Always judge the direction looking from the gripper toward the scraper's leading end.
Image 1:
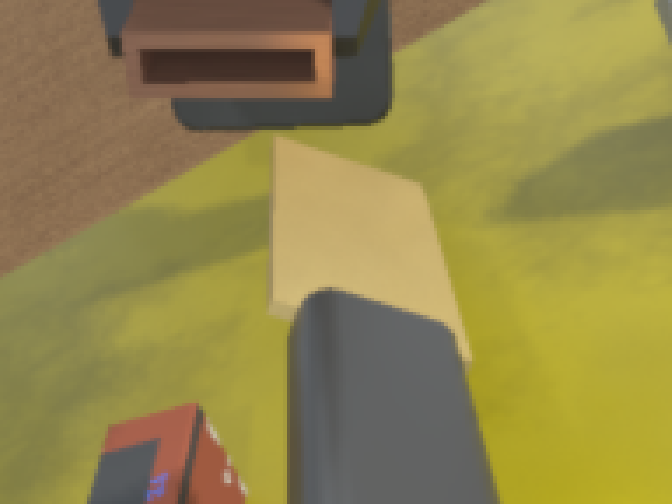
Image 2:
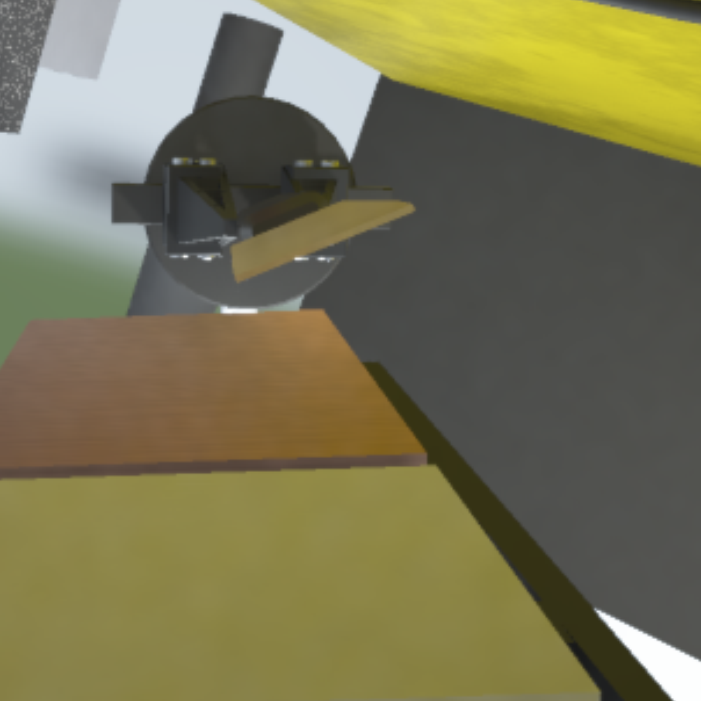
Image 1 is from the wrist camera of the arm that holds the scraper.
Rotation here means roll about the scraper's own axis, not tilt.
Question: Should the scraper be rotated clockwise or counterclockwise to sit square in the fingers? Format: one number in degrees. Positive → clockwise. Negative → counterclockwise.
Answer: -23
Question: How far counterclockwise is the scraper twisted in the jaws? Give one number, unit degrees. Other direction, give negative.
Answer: -23
